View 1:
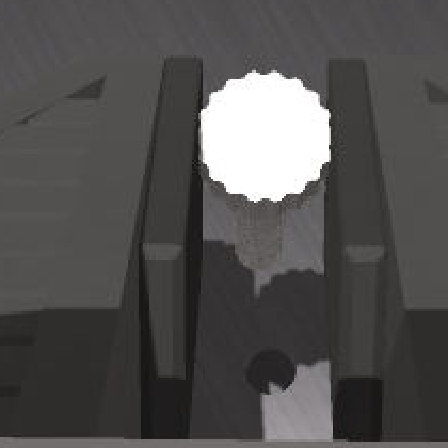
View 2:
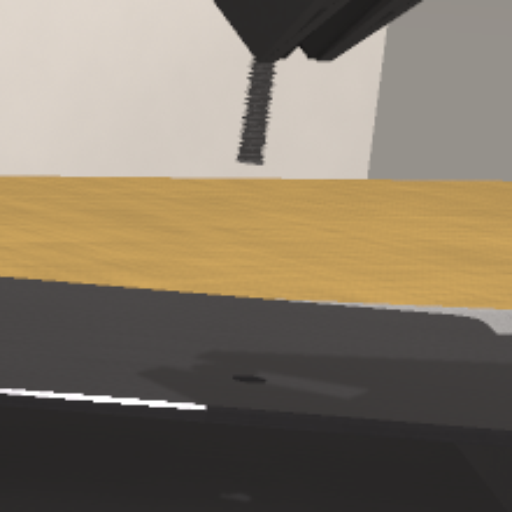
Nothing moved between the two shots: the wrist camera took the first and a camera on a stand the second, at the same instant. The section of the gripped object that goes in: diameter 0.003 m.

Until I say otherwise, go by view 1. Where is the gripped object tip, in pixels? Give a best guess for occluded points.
[258, 248]
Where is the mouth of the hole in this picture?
[270, 369]
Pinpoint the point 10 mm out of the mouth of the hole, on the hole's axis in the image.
[271, 333]
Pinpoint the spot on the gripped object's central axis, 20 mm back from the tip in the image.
[264, 144]
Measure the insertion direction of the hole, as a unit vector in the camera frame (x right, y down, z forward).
[-0.01, 0.39, 0.92]
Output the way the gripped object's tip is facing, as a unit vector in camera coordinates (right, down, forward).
[-0.02, 0.36, 0.93]
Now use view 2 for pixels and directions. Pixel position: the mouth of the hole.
[249, 379]
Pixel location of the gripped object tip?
[249, 162]
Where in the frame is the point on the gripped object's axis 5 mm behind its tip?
[256, 111]
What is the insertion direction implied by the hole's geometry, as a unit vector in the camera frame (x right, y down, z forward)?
[-0.08, 0.93, 0.35]
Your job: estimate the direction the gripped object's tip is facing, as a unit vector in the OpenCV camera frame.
[-0.11, 0.93, 0.35]
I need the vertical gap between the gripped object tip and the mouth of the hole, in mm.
21.9 mm
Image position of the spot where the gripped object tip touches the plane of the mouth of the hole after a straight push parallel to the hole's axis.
[225, 376]
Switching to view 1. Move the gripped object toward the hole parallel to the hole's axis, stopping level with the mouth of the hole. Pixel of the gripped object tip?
[258, 338]
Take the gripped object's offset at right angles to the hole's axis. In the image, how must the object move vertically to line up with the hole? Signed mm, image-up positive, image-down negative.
-2.3 mm
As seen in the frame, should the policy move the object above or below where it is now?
Below
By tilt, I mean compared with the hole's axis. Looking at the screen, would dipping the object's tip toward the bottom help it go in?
Yes
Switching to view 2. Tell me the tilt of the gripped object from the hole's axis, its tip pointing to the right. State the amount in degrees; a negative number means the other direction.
-2
